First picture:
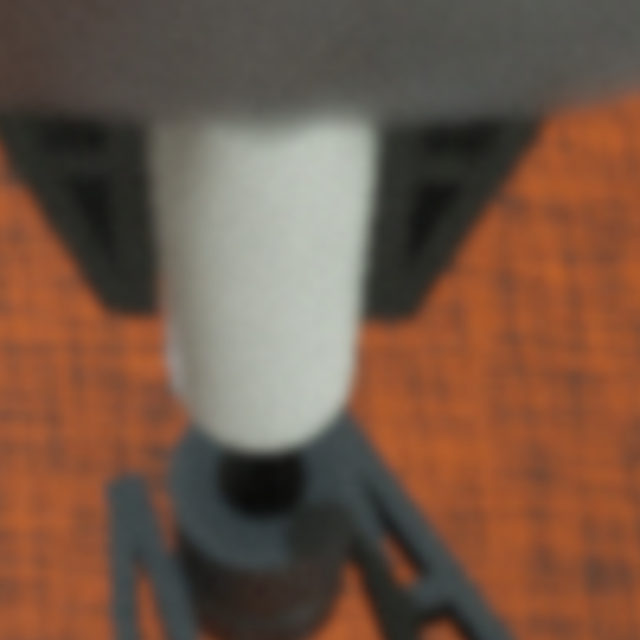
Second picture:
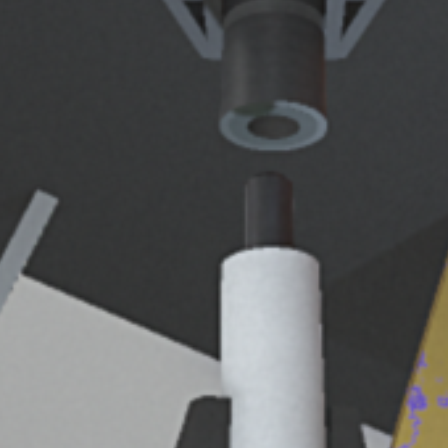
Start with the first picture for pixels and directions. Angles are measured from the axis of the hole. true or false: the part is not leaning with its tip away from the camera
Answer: false
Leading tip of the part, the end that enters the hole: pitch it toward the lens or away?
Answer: Toward the lens
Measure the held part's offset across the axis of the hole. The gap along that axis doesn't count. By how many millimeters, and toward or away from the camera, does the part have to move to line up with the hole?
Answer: 2 mm toward the camera.
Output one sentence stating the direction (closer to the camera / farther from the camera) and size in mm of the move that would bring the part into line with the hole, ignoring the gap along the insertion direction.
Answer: Move it 2 mm closer to the camera.
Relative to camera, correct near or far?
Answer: Near
